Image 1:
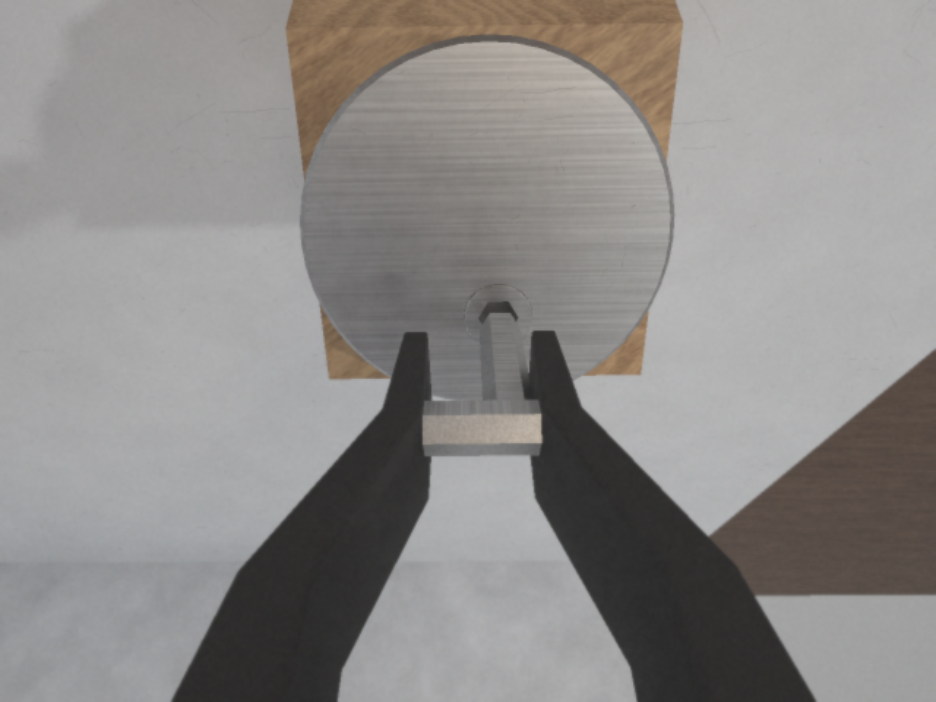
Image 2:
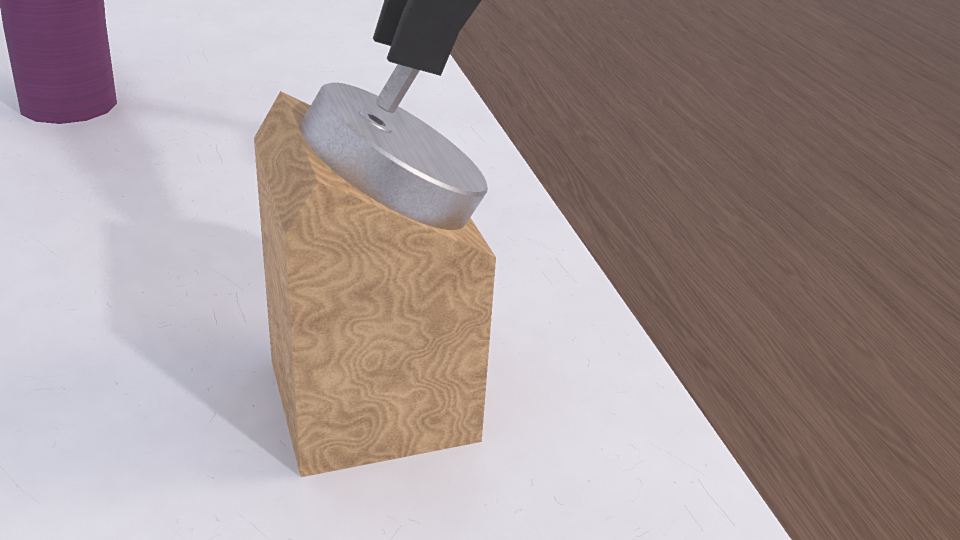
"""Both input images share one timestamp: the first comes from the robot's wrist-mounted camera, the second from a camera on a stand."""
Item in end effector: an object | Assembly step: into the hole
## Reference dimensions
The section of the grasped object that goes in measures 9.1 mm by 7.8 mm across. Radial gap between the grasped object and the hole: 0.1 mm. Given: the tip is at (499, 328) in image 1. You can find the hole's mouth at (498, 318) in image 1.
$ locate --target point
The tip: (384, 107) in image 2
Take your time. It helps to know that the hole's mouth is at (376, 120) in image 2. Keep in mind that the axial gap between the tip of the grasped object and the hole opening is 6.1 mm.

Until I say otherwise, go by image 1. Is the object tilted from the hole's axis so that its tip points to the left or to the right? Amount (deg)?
0 degrees
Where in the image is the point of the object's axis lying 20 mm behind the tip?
(504, 369)
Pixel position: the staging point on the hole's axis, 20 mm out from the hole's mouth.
(503, 356)
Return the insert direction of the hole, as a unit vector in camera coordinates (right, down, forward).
[-0.01, -0.43, 0.90]
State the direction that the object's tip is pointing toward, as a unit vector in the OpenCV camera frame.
[0.00, -0.43, 0.90]
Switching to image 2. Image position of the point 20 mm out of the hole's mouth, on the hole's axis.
(401, 79)
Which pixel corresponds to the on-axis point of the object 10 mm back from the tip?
(396, 87)
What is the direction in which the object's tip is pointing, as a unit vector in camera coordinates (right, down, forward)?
[-0.54, 0.79, 0.31]
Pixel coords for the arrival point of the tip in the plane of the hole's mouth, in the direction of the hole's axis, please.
(376, 120)
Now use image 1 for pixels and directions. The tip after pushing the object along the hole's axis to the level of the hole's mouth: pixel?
(498, 317)
